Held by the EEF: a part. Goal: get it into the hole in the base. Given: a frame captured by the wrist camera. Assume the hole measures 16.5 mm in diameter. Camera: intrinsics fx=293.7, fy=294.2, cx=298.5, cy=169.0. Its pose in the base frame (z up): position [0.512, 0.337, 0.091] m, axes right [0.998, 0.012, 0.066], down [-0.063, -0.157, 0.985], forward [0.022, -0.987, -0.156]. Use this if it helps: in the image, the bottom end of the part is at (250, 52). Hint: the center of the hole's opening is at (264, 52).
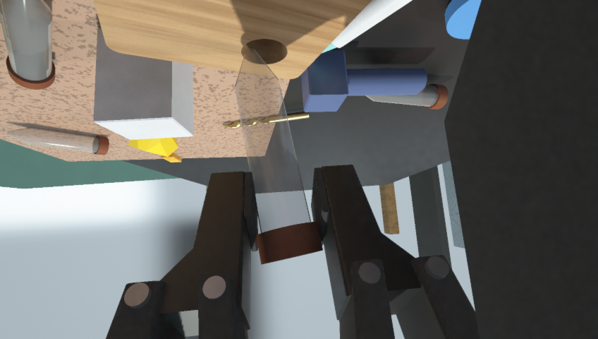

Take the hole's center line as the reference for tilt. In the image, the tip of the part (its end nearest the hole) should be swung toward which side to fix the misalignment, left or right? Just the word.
right
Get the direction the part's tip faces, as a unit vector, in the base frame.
[-0.15, -0.12, -0.98]
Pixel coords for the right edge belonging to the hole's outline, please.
(287, 52)
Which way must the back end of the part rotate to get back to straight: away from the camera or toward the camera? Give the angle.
Away from the camera, 8°
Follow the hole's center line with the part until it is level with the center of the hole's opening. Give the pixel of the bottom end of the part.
(250, 50)
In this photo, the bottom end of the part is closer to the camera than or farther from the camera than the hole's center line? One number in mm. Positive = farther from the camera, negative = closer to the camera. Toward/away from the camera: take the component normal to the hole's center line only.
-1
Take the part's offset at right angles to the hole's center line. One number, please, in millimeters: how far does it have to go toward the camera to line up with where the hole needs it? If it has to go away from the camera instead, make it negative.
-1 mm
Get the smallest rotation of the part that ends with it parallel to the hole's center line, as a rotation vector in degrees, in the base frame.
[7, -9, 0]
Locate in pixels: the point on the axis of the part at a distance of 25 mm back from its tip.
(263, 115)
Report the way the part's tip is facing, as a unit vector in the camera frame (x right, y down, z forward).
[-0.21, -0.94, 0.27]
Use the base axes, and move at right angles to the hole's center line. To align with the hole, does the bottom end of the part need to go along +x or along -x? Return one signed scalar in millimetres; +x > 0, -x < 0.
5
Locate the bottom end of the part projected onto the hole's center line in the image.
(264, 53)
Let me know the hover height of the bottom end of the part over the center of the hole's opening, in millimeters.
1
